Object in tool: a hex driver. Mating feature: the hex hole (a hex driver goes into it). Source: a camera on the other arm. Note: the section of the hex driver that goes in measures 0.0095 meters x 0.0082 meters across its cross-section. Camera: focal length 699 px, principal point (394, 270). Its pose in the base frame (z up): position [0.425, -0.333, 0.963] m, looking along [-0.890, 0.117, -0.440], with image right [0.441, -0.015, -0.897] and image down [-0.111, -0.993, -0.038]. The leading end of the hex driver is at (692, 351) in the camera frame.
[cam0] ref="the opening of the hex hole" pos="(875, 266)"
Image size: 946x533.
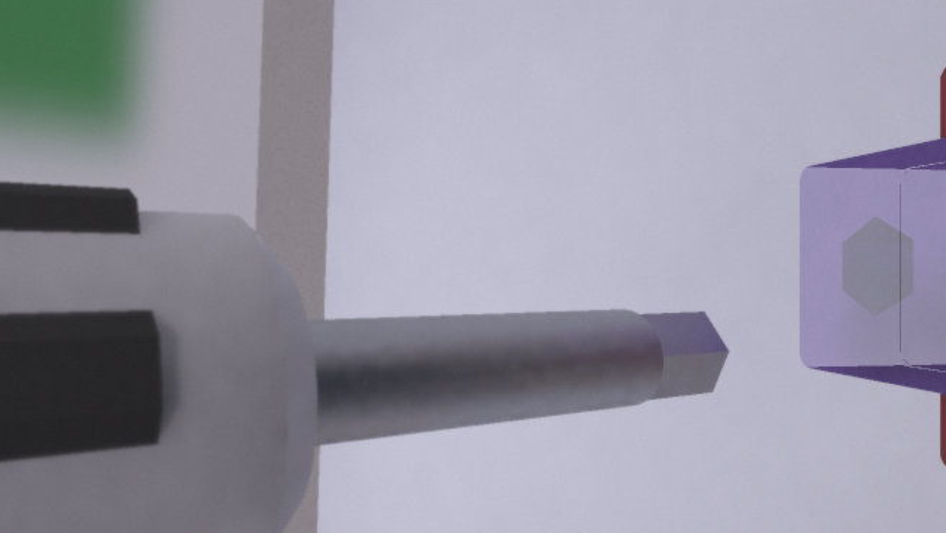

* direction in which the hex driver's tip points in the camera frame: [0.88, 0.00, 0.48]
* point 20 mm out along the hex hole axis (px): (688, 266)
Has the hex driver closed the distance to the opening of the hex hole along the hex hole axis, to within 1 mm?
no
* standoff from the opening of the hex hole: 16 mm
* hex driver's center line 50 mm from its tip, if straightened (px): (206, 359)
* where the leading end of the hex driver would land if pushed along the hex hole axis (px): (832, 349)
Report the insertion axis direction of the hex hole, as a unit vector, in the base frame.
[0.32, 0.00, -0.95]
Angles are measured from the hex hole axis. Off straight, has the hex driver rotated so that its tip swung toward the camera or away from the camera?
Away from the camera
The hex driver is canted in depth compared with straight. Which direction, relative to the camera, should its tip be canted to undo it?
Toward the camera
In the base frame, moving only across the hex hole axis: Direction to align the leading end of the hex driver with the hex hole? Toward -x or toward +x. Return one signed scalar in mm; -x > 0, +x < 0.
-6
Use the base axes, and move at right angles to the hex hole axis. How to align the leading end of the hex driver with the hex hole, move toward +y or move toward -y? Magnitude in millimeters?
+y, 8 mm
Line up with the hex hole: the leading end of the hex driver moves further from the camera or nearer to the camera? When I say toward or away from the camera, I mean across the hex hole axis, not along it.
nearer
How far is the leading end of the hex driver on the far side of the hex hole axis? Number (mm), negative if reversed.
6
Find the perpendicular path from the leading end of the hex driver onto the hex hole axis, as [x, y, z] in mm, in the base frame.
[6.4, 8.2, 2.2]
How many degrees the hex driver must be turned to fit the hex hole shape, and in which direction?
23° counterclockwise
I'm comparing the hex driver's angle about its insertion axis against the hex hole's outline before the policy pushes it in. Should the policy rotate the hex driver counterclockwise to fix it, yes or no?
Yes.
